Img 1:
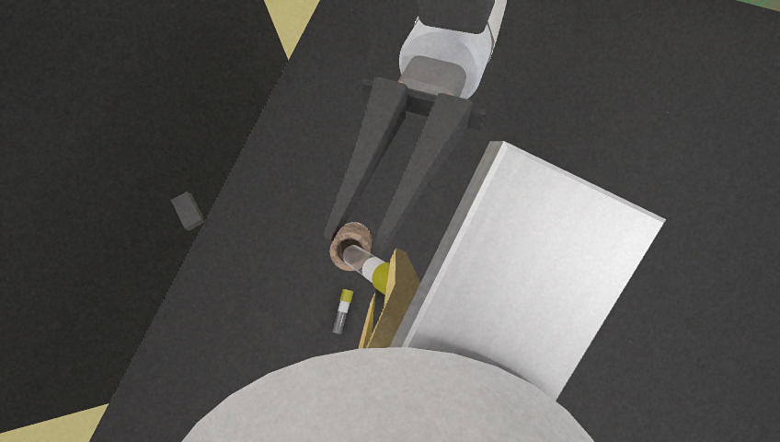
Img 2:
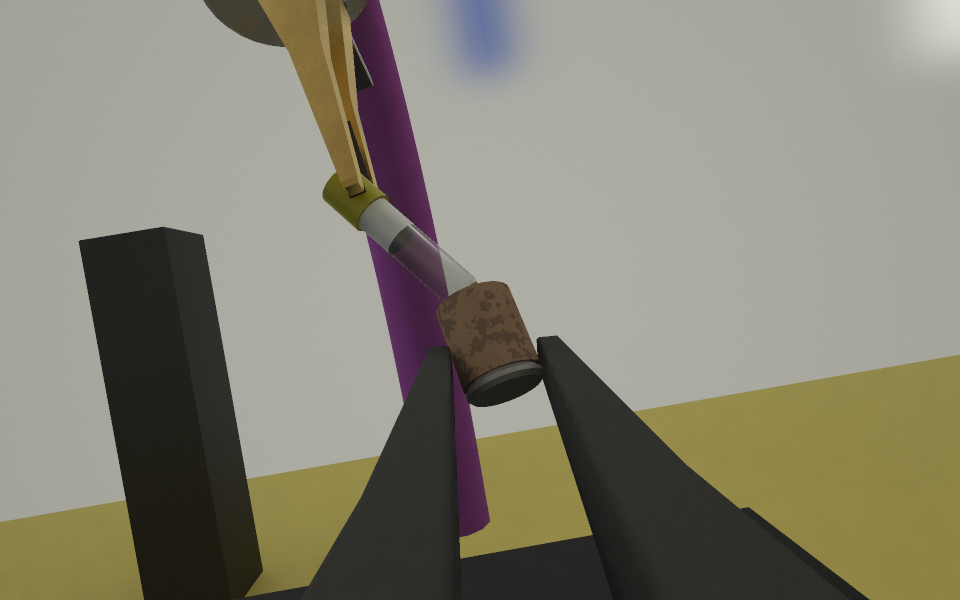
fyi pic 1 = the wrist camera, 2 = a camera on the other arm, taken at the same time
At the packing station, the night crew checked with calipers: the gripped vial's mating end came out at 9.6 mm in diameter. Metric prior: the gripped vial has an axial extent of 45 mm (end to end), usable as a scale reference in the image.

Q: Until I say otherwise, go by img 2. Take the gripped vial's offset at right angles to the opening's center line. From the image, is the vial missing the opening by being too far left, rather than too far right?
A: Yes
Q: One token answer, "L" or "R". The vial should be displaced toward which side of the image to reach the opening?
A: R
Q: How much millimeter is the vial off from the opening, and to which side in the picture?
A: 1.1 mm to the left
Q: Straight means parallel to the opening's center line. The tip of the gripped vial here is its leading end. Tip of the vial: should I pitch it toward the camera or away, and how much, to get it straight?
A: Toward, 12°
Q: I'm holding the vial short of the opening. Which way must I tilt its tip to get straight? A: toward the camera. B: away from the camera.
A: A
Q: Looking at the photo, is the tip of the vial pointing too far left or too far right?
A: It's pointing too far right.
